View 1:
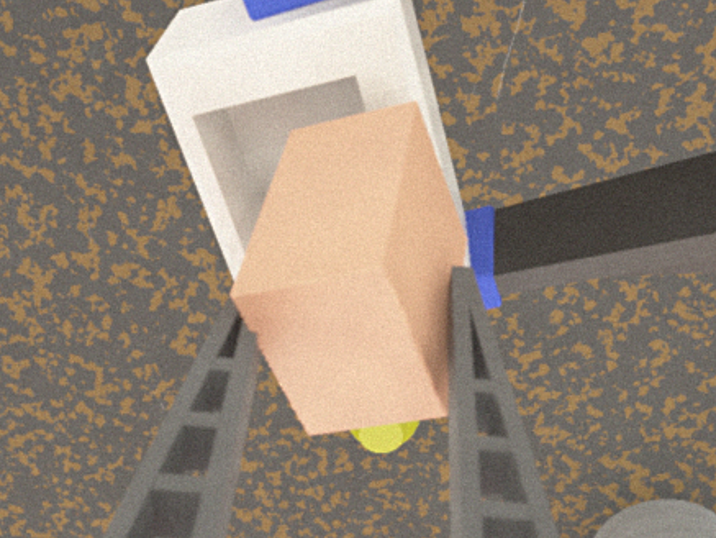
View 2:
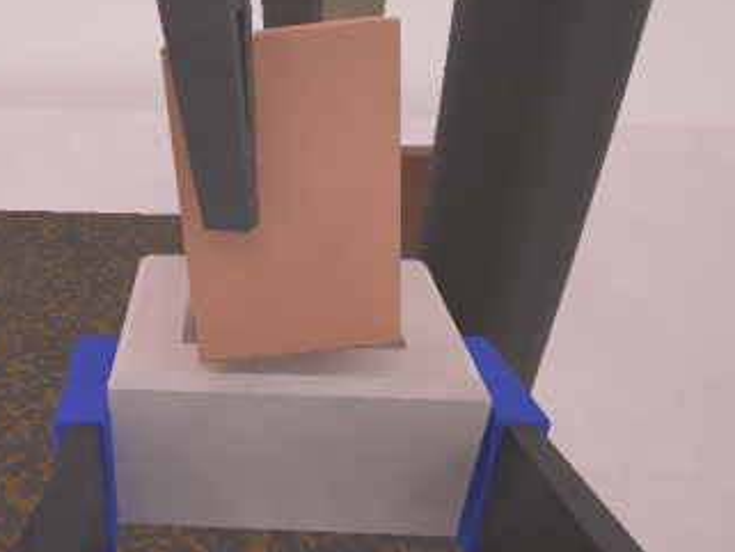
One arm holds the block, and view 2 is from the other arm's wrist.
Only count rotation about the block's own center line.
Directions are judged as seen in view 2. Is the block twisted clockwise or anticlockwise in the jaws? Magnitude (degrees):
24° anticlockwise
